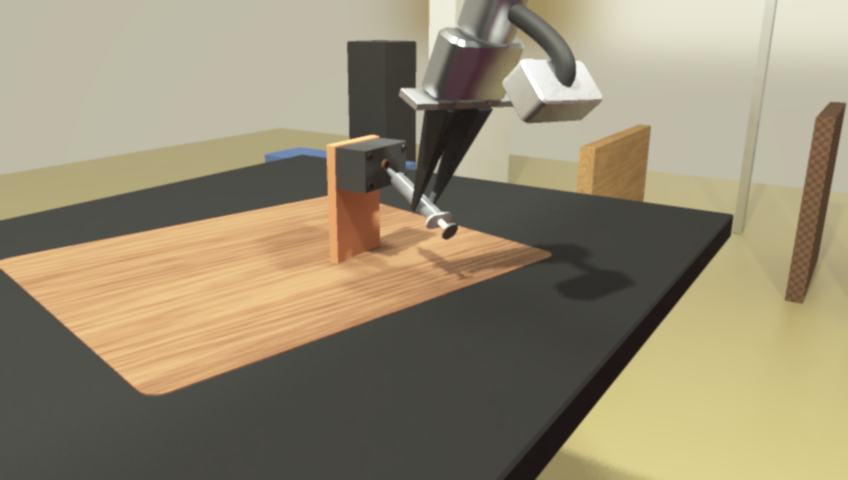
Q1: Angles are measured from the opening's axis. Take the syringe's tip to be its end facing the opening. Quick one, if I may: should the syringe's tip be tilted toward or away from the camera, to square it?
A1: Toward
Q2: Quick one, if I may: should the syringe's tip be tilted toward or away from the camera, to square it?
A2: Toward
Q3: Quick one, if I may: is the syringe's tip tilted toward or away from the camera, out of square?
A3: Away
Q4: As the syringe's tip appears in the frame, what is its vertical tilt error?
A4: Tip tilted up
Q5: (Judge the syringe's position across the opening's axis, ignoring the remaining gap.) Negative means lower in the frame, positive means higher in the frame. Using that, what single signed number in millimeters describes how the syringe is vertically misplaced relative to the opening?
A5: -4.2 mm
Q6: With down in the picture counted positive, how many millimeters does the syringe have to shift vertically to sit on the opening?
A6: -4.2 mm
